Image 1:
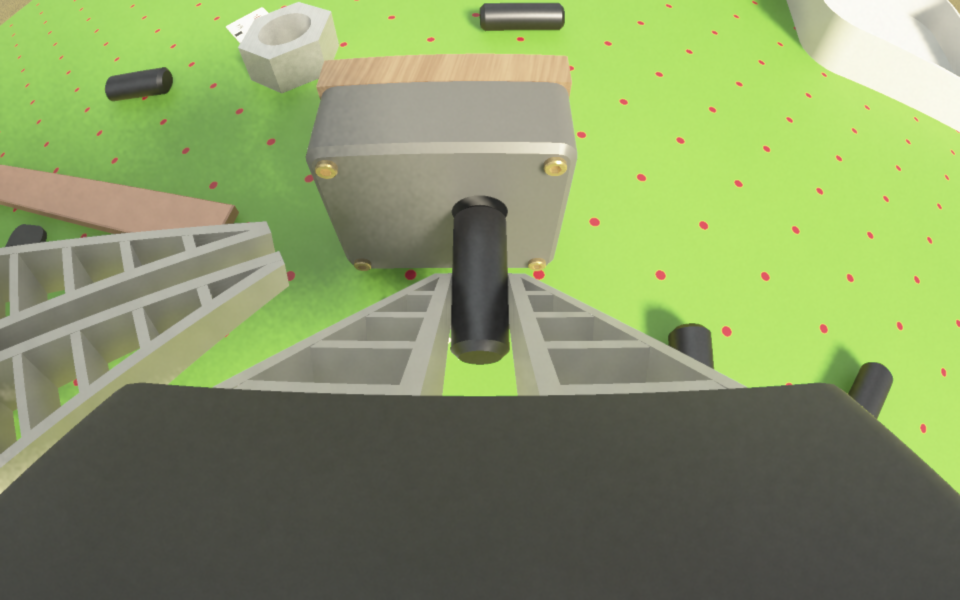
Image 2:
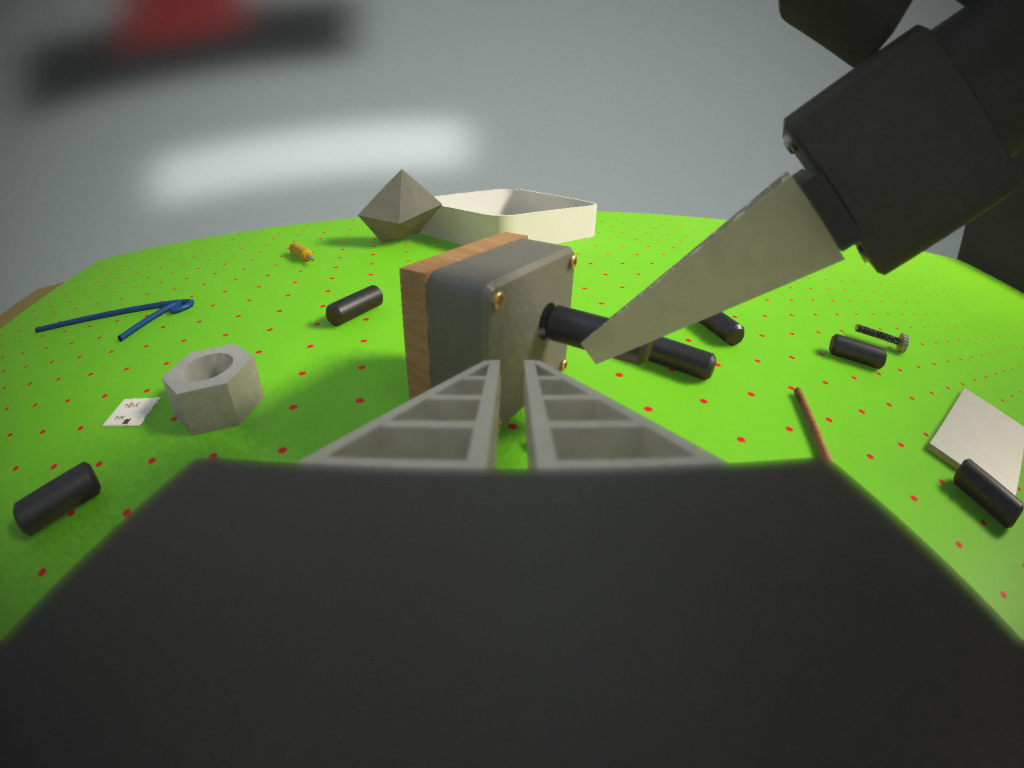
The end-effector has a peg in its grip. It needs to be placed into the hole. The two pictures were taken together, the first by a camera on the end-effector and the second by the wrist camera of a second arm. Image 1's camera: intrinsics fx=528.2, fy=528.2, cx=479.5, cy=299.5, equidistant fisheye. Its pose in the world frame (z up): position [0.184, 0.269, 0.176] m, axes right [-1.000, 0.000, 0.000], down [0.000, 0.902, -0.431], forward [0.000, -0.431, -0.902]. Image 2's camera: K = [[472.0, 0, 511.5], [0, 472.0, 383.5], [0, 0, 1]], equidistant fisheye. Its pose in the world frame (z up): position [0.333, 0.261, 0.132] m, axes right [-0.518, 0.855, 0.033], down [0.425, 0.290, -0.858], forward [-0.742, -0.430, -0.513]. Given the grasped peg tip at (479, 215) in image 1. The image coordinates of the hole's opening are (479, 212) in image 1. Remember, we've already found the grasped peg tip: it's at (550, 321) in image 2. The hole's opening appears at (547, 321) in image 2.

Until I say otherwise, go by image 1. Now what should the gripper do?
It's lined up and straight, so slide it straight in.
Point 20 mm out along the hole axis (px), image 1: (479, 279)
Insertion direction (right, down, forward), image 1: [0.00, -0.90, 0.43]
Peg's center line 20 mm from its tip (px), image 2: (599, 334)
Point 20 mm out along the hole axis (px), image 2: (596, 334)
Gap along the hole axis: 1.3 mm
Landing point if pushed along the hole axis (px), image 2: (547, 320)
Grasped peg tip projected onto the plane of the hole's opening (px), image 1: (479, 211)
